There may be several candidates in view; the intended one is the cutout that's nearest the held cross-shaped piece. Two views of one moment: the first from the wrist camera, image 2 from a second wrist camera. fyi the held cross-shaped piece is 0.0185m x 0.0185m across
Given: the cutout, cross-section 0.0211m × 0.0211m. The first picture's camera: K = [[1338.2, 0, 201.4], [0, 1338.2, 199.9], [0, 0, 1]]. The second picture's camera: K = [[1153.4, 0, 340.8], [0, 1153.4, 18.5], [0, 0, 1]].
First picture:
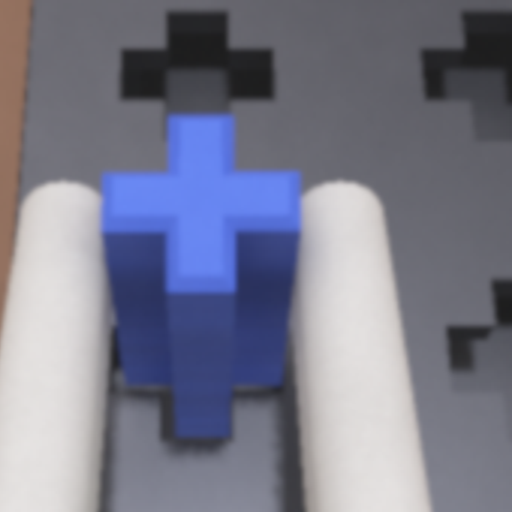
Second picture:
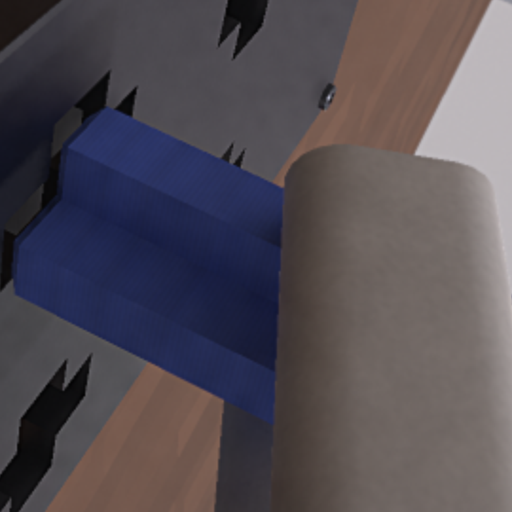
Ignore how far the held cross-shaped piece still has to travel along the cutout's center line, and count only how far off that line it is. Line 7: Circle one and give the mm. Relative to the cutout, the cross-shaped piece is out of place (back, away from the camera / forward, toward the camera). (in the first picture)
Forward, toward the camera, 1.0 mm
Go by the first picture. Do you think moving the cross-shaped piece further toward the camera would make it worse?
Yes
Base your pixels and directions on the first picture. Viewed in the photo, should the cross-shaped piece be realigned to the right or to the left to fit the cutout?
Left
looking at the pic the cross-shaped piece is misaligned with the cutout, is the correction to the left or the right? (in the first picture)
to the left
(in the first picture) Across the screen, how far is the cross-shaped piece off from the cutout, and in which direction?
0.8 mm to the right
